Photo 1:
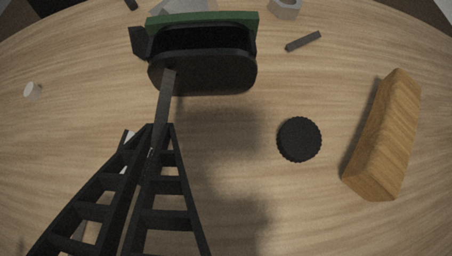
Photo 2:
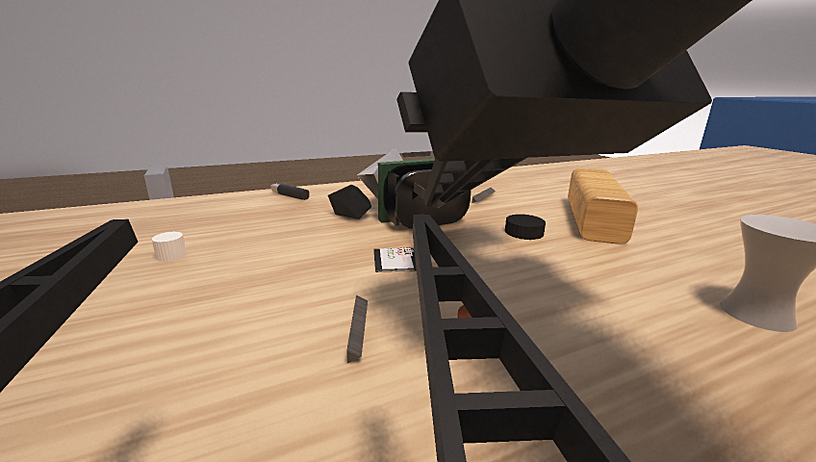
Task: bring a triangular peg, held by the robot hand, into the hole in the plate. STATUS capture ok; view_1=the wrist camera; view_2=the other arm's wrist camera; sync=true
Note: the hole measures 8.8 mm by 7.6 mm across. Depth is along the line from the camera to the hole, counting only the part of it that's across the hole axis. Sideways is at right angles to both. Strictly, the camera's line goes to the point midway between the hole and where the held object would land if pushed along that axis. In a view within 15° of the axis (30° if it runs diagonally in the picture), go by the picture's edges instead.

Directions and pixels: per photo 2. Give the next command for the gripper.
Swing the triangular peg's rear end 2.6 degrees up in the image and 3.7 degrees farther from the camera, pivoting on its tip. Move the triangular peg 5 mm down in the image and 4 mm farther from the camera. Then push it straight in.

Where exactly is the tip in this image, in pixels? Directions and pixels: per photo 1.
(169, 71)

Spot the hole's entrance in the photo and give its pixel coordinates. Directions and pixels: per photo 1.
(172, 75)

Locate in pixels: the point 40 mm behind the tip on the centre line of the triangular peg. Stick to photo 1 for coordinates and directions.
(158, 134)

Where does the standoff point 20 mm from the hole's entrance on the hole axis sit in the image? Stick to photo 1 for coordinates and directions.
(169, 103)

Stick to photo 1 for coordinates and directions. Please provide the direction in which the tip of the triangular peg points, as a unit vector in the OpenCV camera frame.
[0.05, -0.95, 0.32]

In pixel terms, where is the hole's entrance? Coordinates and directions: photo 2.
(415, 193)

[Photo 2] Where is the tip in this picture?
(416, 186)

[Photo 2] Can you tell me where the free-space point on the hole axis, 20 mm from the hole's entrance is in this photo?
(426, 200)

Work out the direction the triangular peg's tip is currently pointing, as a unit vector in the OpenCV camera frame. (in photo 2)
[-0.34, -0.35, 0.88]

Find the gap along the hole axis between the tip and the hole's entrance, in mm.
2 mm

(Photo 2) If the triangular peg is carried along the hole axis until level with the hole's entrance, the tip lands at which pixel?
(415, 186)

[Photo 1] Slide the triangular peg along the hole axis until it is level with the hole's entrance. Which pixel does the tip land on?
(169, 69)
